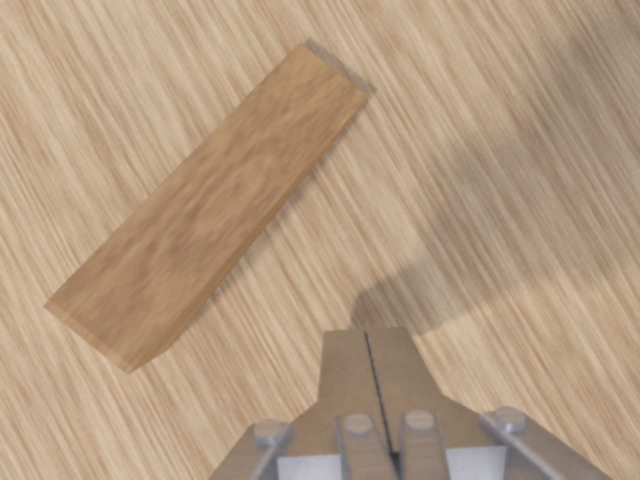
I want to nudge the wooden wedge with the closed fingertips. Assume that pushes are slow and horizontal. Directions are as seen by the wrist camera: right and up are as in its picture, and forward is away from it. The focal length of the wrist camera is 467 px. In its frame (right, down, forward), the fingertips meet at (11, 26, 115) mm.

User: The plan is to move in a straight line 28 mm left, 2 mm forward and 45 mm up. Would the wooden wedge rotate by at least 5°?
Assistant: Yes

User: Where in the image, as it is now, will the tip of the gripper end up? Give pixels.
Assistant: (250, 163)

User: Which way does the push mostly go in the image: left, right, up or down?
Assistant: up

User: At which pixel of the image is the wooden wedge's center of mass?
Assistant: (199, 228)

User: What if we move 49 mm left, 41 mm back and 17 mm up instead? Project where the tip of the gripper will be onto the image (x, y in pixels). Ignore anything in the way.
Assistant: (78, 298)

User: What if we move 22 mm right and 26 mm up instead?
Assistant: (455, 241)

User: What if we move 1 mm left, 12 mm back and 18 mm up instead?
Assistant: (363, 274)

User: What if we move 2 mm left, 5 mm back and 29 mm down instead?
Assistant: (356, 473)

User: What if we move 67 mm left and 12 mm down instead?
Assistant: (93, 394)
